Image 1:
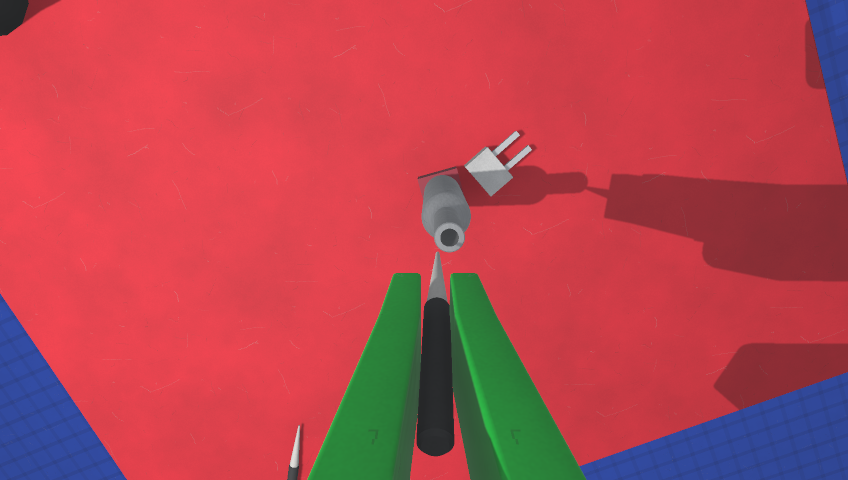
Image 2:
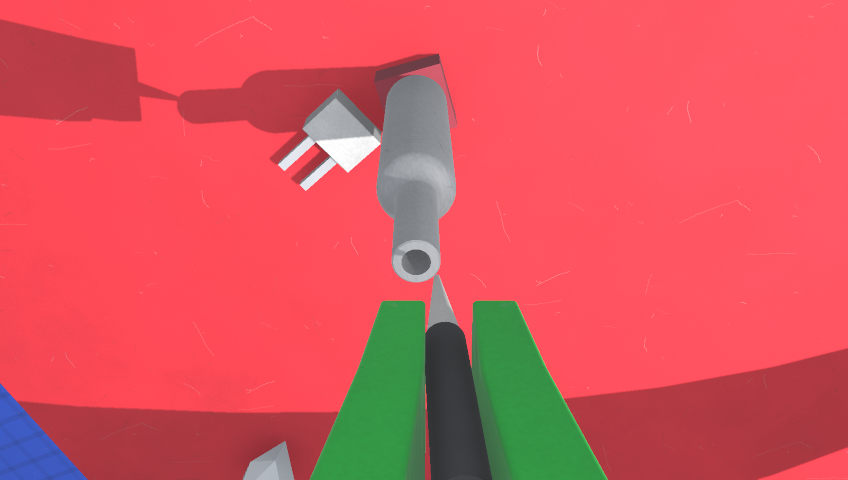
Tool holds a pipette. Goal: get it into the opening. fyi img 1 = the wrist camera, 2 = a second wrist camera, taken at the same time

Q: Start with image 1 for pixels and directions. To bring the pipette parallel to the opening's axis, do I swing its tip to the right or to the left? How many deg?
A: 1° left
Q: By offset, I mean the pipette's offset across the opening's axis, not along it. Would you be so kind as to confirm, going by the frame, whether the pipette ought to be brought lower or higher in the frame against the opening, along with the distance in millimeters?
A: Higher, 2.9 mm
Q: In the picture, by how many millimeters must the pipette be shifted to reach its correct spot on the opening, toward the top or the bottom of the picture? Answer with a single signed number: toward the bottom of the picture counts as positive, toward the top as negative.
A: -2.9 mm
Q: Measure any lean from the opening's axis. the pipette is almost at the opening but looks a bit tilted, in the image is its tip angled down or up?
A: its tip is angled up.
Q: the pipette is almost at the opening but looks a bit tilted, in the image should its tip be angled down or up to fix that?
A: its tip should be angled down.
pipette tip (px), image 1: (437,253)
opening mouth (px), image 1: (449,237)
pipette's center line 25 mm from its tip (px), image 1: (437,289)
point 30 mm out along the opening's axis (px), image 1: (453,259)
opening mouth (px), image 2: (416,262)
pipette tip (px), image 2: (436,277)
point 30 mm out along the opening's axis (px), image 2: (415,334)
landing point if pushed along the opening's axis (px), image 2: (435,251)
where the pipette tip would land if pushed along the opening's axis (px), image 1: (437,245)
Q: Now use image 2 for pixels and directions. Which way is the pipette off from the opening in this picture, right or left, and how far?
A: Right, 4.7 mm
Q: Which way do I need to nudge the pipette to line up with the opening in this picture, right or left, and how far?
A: Left, 4.7 mm
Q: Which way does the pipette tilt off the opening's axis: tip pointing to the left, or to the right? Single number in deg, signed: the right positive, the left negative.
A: -1
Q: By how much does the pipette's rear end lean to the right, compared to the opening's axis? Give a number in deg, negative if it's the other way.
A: 1
